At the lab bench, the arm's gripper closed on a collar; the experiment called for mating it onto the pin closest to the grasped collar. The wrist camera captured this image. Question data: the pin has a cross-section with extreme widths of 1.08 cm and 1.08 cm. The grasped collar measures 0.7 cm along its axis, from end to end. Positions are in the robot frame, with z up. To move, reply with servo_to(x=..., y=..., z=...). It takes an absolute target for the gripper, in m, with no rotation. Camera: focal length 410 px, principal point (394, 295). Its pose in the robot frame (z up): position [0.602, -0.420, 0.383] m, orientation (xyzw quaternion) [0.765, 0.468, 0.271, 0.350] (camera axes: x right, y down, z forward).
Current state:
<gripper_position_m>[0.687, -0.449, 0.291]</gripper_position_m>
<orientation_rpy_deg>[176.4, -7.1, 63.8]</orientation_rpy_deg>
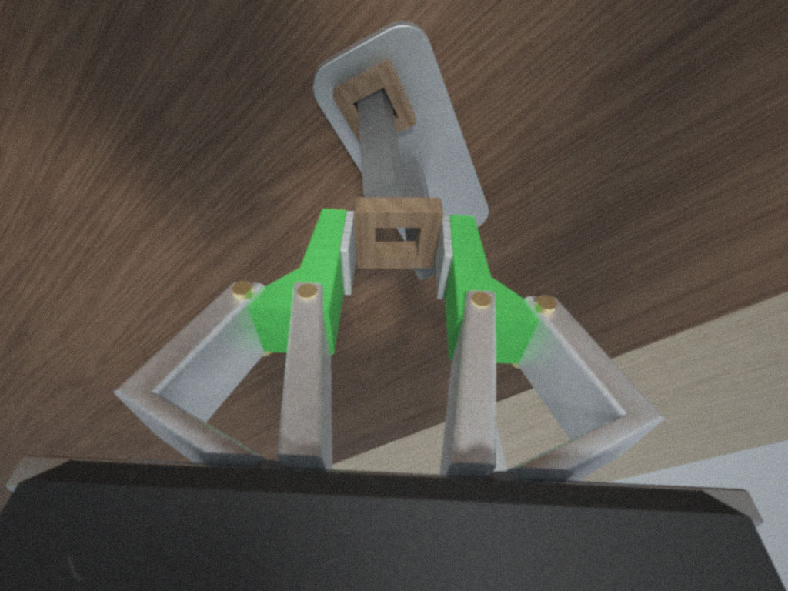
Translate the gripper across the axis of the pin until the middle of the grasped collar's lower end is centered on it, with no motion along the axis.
servo_to(x=0.681, y=-0.449, z=0.291)
